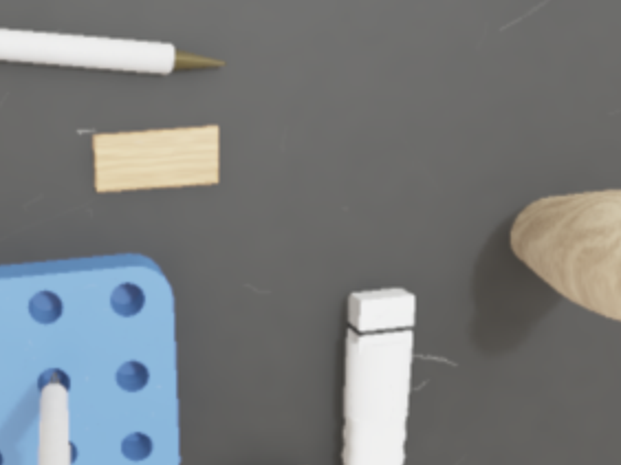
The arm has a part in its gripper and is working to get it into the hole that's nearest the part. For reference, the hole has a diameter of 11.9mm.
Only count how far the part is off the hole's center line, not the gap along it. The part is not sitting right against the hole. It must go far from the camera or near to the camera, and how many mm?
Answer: Far from the camera, by 4.2 mm.
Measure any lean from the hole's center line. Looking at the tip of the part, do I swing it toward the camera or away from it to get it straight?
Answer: Away
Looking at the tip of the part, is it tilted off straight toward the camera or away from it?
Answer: Toward
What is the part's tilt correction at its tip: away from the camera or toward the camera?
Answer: The tip needs 2.2° away from the camera.
